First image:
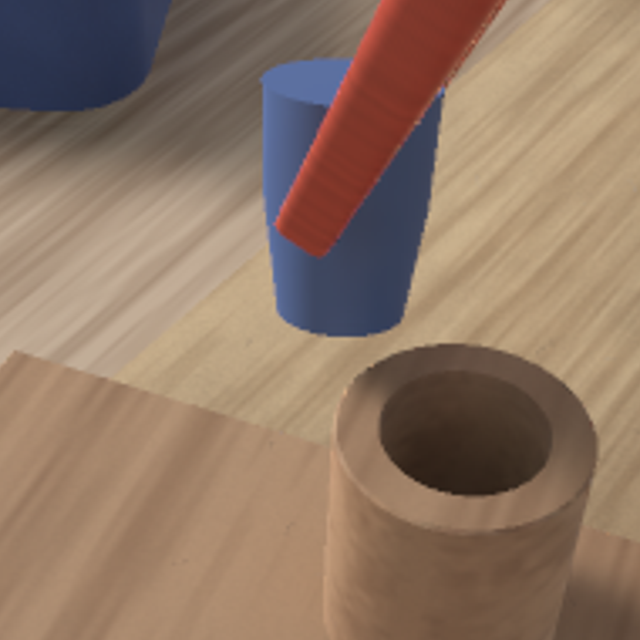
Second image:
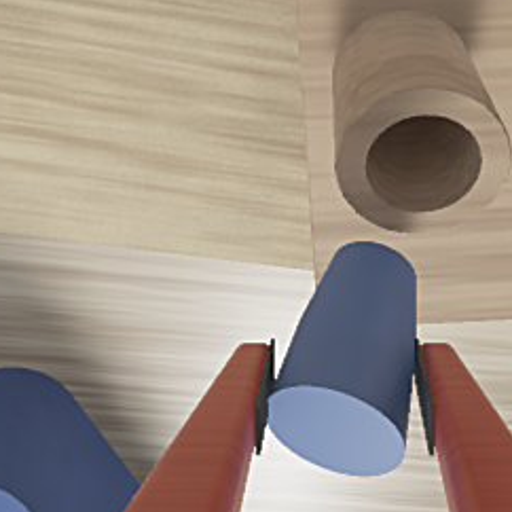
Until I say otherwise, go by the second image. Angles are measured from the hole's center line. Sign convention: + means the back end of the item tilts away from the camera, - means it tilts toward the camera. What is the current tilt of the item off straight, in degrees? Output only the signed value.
+3

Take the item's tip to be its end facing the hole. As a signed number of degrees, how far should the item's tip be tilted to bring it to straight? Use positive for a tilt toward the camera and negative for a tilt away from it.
-3°

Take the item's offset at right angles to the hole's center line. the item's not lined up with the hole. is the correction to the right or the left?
to the right

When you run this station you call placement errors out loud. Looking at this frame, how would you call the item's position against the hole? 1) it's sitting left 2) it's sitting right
1

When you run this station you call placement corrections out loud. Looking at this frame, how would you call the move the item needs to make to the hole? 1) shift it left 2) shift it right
2

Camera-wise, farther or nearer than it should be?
Farther

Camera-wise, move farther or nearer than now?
Nearer

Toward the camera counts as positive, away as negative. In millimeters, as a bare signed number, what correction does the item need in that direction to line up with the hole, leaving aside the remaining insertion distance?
16.5

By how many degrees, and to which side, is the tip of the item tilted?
17° to the right

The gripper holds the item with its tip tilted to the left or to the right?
The tip is tilted to the right.

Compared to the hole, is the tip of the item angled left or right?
Right.
